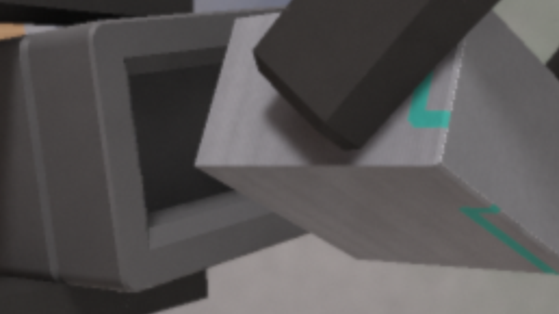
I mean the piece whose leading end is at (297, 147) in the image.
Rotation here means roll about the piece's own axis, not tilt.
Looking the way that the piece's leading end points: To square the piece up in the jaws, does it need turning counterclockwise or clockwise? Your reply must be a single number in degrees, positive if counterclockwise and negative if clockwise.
0
